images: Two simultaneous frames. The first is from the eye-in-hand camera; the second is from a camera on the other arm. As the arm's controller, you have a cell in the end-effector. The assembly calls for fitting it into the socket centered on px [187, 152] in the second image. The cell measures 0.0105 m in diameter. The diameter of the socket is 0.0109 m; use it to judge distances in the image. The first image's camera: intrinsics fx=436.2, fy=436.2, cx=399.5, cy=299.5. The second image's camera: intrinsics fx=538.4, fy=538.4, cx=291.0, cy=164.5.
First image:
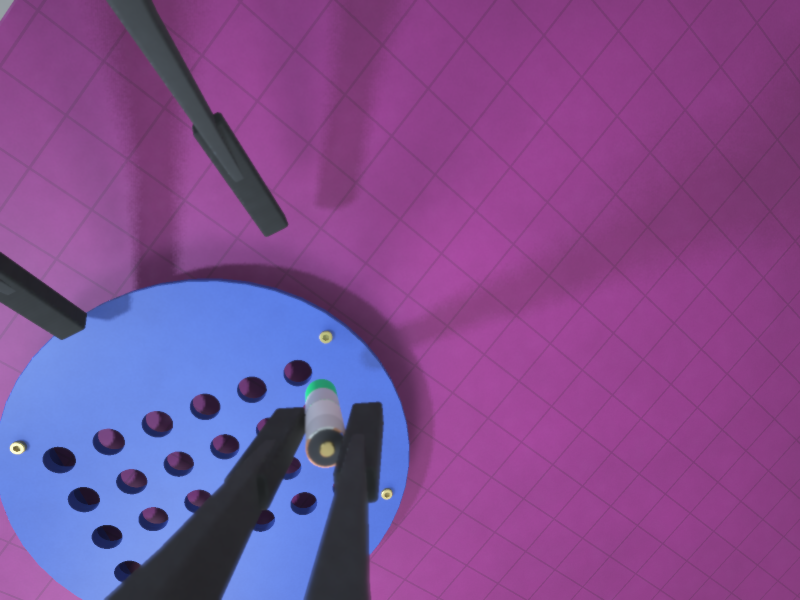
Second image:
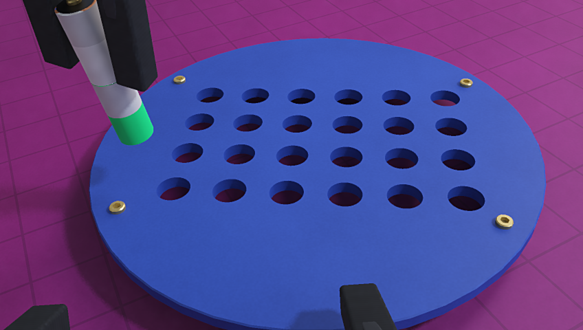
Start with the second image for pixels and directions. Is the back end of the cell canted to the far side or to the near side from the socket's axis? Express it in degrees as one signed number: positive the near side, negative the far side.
4

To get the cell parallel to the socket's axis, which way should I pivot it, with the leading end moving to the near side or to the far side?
Near side

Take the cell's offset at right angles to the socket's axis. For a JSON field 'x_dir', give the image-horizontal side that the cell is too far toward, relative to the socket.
left

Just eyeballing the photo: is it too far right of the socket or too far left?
It's too far left.

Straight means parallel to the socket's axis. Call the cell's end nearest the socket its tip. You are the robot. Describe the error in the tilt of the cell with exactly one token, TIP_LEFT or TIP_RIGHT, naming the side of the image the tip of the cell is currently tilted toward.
TIP_RIGHT

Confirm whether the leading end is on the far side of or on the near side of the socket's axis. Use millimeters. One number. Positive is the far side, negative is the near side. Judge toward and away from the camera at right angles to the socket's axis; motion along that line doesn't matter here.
-10.5

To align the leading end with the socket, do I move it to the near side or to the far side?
Far side
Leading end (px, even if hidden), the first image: (321, 393)
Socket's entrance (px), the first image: (314, 413)
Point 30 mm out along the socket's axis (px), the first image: (312, 456)
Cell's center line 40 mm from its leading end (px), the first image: (326, 441)
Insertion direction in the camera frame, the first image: [-0.17, -0.22, 0.96]
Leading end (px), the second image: (136, 134)
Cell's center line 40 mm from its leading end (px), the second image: (81, 17)
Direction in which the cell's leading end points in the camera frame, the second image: [0.14, 0.69, 0.71]
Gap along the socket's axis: 19.4 mm
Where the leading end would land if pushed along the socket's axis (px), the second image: (150, 181)
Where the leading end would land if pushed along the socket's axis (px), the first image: (321, 372)

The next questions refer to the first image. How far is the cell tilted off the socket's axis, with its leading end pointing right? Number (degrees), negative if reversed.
-2

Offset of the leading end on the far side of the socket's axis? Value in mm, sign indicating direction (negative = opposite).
-17.3
